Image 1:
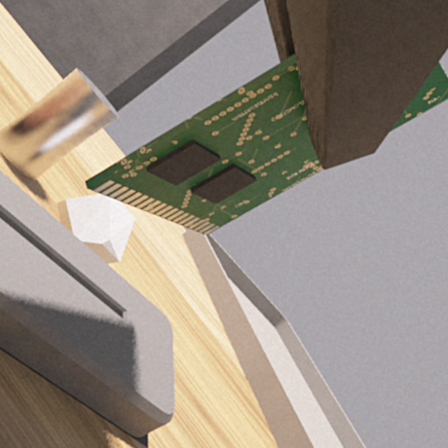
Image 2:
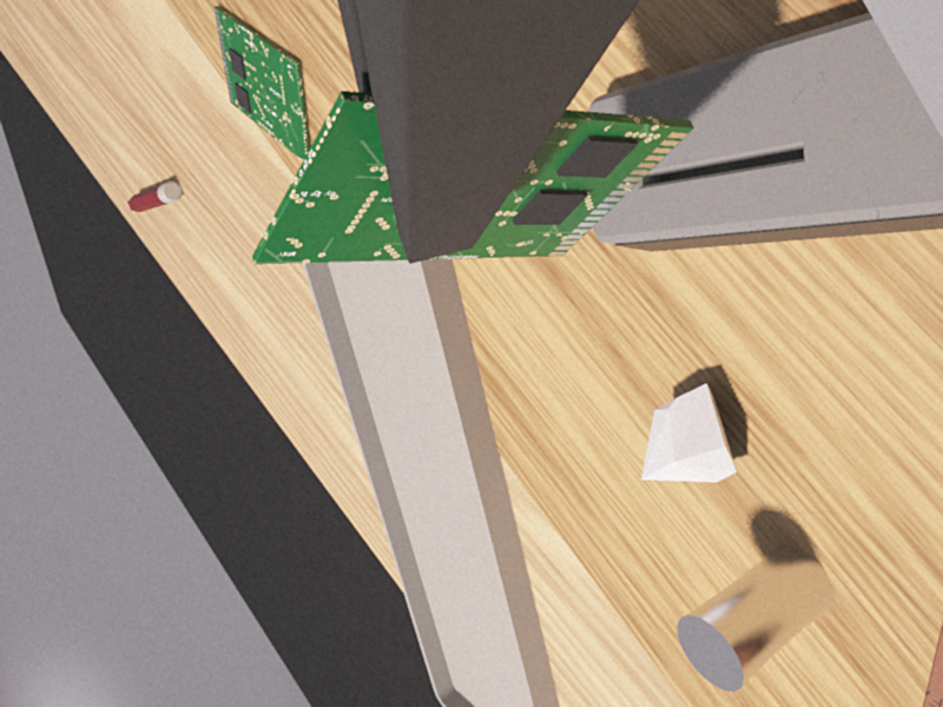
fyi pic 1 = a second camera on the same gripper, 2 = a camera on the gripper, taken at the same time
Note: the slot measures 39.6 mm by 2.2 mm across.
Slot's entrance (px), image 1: [58, 259]
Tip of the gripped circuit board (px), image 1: [152, 211]
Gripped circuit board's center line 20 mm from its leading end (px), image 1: [237, 162]
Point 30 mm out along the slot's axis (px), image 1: [189, 186]
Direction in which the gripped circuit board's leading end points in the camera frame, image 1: [-0.86, 0.46, 0.20]
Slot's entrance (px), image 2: [712, 167]
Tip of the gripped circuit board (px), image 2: [621, 194]
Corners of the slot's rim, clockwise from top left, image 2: [639, 174], [801, 145], [802, 158], [640, 185]
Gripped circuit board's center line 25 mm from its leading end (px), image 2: [506, 191]
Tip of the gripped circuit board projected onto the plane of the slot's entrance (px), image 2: [699, 193]
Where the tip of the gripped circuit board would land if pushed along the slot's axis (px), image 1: [73, 255]
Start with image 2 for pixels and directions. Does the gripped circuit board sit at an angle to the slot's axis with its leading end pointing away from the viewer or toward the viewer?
Away
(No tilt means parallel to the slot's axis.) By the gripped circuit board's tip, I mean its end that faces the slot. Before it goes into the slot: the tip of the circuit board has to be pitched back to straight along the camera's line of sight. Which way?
Toward the lens
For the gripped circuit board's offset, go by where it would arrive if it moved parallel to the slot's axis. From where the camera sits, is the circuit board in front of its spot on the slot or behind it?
behind
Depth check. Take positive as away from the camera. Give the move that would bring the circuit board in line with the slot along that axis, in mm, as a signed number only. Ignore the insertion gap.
-3.1
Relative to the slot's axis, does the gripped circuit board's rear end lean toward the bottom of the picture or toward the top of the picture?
Up
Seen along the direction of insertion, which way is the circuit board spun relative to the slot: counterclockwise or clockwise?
It's spun counterclockwise.
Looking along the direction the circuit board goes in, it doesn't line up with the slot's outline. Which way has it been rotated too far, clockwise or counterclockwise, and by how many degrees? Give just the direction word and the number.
counterclockwise 28.5
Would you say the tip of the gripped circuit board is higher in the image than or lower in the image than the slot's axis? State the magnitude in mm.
Lower, 4.6 mm
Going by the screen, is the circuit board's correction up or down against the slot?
The correction is up on the screen.
